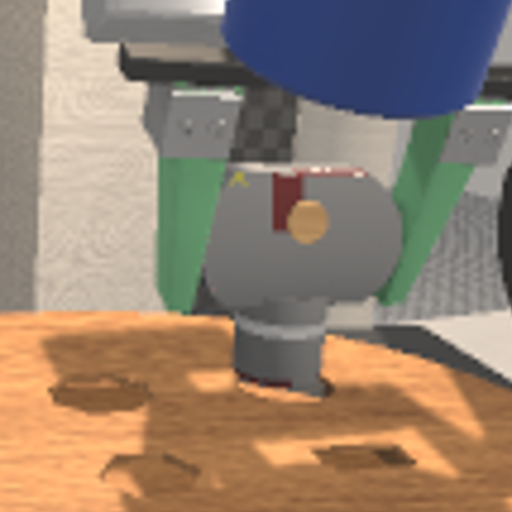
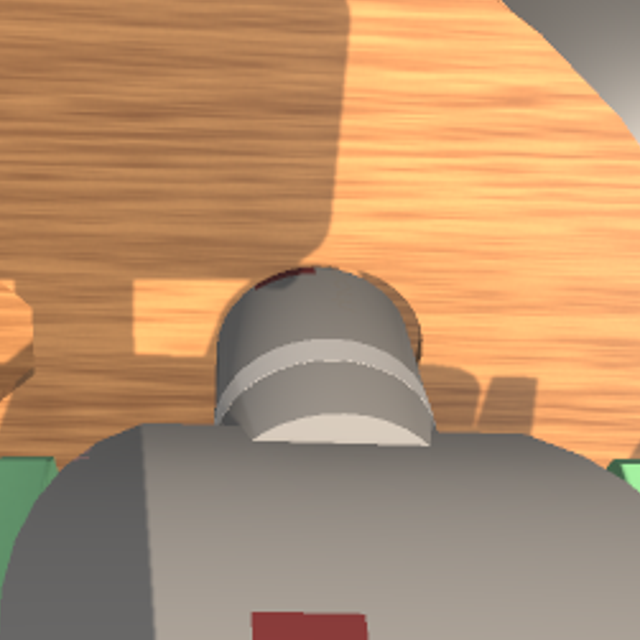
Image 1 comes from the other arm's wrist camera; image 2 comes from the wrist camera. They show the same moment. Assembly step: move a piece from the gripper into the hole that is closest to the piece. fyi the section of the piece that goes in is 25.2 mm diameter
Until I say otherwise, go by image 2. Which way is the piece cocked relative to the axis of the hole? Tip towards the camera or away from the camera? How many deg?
0°
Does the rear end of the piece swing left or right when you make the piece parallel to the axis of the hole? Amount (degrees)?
0°
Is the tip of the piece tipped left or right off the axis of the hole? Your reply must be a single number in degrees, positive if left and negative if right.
0
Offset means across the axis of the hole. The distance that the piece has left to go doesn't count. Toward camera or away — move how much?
3.3 mm away from the camera.
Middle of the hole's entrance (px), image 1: [285, 383]
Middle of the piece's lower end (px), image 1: [276, 372]
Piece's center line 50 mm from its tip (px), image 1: [292, 198]
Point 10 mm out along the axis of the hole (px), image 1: [288, 349]
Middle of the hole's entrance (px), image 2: [322, 350]
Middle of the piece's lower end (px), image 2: [311, 343]
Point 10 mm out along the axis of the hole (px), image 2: [330, 407]
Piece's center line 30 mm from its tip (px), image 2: [339, 556]
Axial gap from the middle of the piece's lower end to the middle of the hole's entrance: 2.0 mm
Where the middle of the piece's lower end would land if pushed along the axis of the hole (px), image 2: [310, 332]
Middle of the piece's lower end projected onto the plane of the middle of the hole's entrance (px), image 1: [275, 379]
